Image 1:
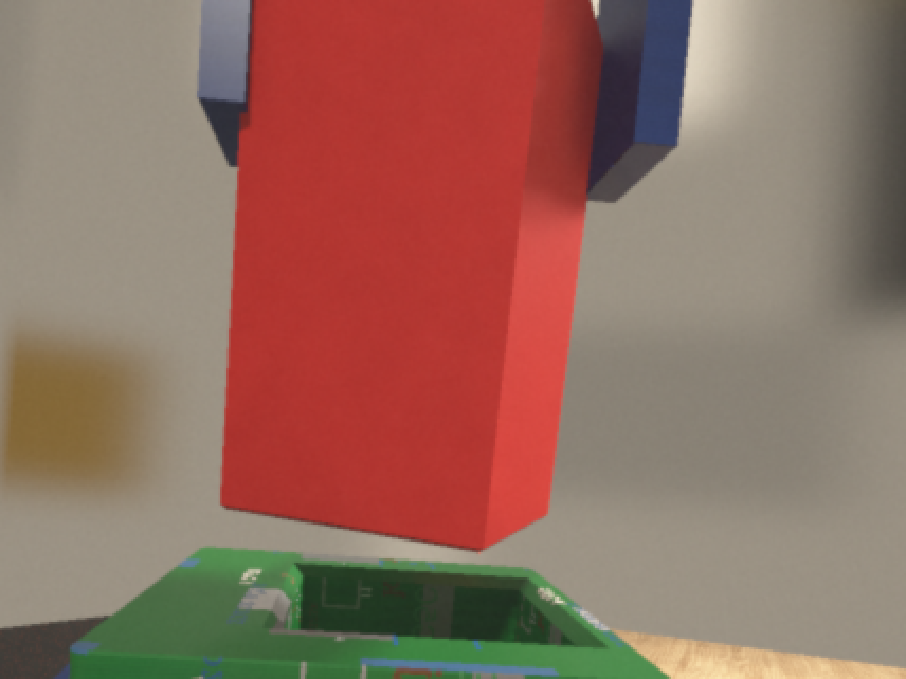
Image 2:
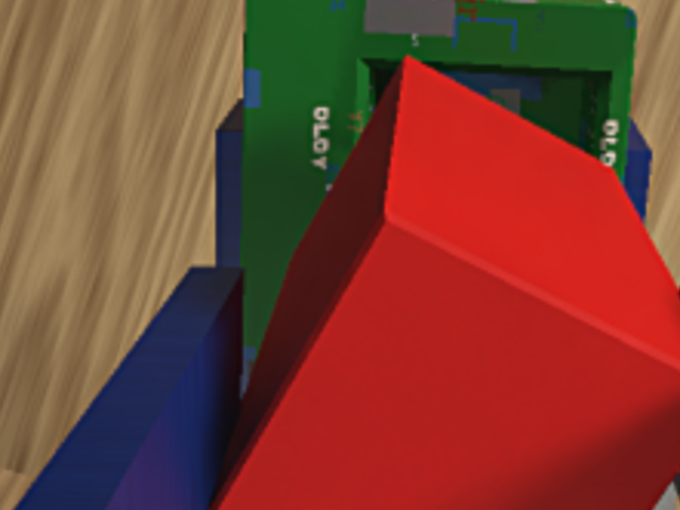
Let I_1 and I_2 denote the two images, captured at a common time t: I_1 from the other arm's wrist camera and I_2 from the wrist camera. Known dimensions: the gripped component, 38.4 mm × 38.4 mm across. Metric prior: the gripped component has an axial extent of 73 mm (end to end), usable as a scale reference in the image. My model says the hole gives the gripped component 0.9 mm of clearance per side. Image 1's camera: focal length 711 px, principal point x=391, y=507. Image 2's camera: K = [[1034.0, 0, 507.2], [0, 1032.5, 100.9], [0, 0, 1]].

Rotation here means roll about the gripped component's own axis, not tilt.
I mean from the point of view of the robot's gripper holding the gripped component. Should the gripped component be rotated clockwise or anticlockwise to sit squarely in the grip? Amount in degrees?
anticlockwise, 26 deg
